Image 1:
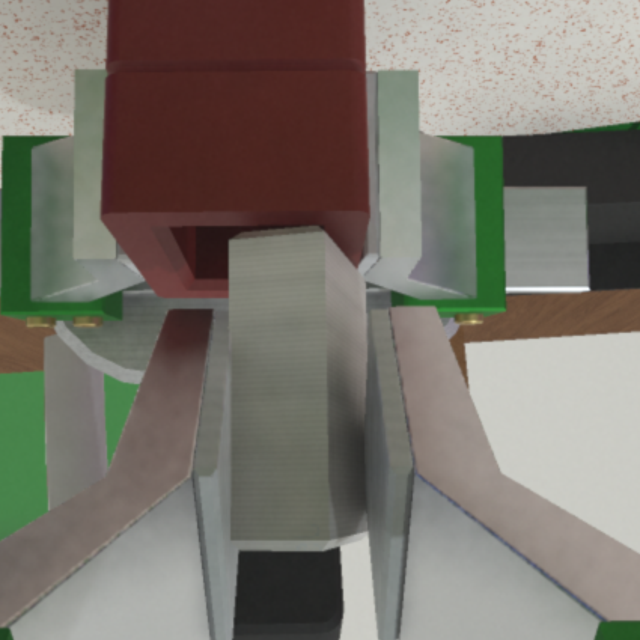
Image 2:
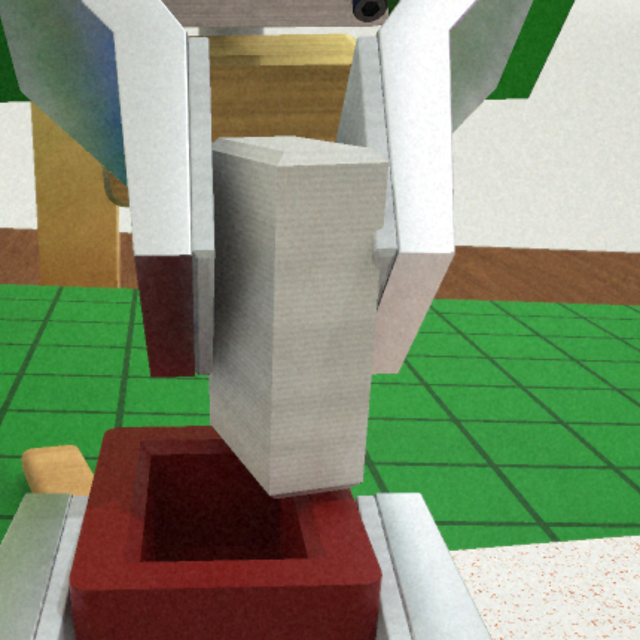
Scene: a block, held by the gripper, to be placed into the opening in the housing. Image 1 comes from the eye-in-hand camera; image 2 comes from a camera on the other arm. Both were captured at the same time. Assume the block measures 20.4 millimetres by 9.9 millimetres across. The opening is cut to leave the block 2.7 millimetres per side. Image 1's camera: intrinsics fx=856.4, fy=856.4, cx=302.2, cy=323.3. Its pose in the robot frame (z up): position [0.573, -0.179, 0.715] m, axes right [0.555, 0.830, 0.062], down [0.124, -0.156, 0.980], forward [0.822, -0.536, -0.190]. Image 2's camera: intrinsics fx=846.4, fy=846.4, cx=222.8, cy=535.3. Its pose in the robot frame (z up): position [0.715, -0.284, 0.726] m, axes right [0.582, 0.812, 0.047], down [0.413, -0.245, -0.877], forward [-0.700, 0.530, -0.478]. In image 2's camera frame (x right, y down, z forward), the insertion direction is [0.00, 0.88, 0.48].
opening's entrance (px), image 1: (246, 262)
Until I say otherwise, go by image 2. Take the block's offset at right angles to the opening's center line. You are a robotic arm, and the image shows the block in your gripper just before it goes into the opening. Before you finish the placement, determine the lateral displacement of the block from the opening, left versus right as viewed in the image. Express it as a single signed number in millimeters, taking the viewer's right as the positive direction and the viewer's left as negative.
+6 mm
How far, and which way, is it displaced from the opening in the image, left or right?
6 mm right
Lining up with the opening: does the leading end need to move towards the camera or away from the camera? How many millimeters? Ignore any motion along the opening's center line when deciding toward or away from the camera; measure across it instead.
7 mm towards
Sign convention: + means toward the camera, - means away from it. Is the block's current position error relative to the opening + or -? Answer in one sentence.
The error is -.
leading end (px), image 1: (303, 253)
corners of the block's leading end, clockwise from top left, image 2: (220, 433), (283, 425), (348, 488), (275, 498)
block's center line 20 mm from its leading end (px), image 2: (285, 269)
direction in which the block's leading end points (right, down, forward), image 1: [-0.01, -0.98, 0.19]
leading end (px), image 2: (279, 458)
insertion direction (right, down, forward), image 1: [-0.01, -0.98, 0.19]
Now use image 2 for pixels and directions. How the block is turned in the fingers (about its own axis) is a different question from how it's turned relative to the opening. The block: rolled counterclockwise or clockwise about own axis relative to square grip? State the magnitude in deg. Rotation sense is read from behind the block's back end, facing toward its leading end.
15 deg counterclockwise
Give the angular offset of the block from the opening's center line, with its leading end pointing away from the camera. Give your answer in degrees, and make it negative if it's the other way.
0
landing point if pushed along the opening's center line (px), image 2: (279, 465)
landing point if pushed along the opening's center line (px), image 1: (303, 246)
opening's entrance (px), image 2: (220, 491)
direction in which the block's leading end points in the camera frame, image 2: [0.00, 0.88, 0.48]
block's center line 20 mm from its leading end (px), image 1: (305, 435)
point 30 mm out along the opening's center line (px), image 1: (245, 523)
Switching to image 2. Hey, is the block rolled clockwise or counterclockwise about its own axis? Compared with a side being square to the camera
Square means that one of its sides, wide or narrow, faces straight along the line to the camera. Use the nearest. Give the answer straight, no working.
counterclockwise
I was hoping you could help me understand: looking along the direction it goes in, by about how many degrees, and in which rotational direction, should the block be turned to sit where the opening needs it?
15° clockwise
